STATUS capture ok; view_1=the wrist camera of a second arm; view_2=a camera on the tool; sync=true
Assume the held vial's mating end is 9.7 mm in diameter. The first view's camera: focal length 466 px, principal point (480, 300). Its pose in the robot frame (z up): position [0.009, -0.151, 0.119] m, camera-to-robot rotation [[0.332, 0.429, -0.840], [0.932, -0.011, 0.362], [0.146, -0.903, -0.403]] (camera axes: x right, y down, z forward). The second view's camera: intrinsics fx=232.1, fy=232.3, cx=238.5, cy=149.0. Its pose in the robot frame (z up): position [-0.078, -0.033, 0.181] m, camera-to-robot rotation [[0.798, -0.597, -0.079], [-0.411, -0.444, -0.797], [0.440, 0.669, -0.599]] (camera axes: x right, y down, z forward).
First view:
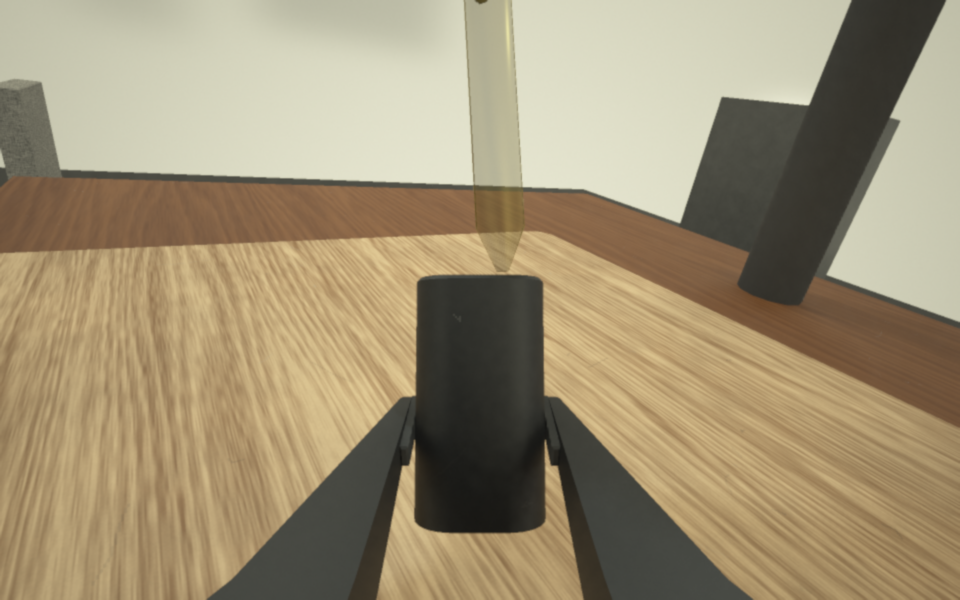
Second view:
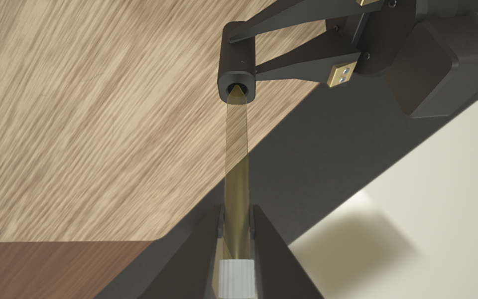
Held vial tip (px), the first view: (502, 271)
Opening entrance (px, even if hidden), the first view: (476, 280)
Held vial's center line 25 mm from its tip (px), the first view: (495, 146)
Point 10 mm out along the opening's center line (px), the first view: (476, 230)
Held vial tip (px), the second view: (236, 86)
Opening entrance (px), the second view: (237, 91)
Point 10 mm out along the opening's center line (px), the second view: (236, 105)
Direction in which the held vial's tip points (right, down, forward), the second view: [0.00, -0.88, 0.47]
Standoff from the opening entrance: 1.8 mm
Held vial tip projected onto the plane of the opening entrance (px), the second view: (237, 84)
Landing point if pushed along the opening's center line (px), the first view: (502, 280)
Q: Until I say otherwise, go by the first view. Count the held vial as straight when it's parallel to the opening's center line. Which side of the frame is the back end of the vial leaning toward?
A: Left
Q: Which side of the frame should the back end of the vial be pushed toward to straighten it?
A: Right
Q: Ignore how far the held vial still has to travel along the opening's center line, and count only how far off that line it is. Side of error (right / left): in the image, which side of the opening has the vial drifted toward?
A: Right
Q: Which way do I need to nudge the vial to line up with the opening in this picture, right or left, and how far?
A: Left, 5.1 mm
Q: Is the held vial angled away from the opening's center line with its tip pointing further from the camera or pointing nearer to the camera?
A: Further
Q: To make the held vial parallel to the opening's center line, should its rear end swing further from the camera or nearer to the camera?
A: Further
